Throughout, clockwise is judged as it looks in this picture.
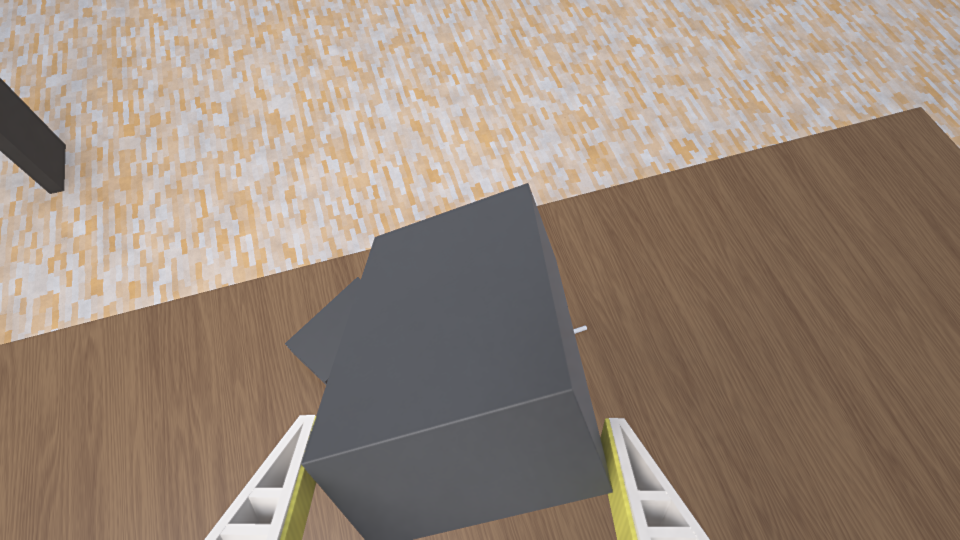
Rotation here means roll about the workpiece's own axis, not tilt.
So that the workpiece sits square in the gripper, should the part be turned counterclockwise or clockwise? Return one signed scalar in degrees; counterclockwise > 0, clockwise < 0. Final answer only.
-22
